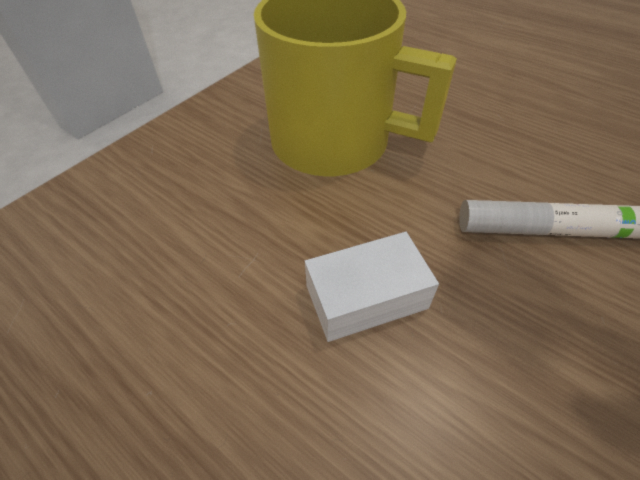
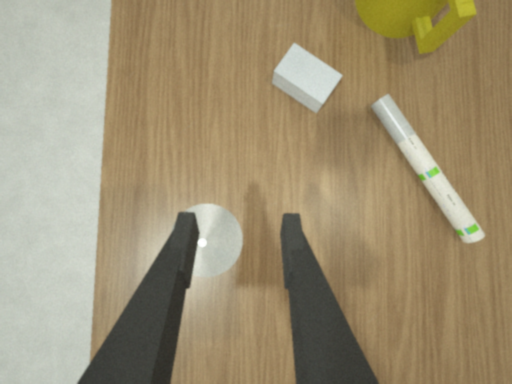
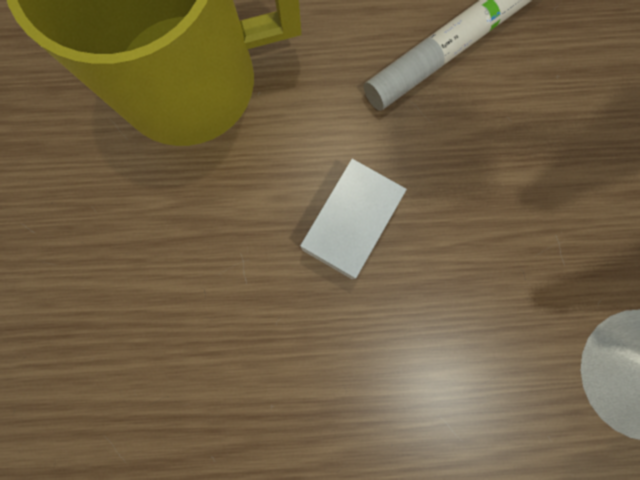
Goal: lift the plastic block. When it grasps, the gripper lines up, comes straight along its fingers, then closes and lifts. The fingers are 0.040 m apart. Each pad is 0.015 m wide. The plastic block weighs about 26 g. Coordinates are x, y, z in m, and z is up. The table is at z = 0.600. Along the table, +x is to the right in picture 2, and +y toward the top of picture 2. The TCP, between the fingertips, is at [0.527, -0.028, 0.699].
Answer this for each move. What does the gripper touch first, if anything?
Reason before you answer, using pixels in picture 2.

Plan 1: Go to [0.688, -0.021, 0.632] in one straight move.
Path of the gripper's tip: [239, 223] to [459, 208]
Height above the table: 0.099 m to 0.032 m
Nothing is in the way.
Answer: Nothing
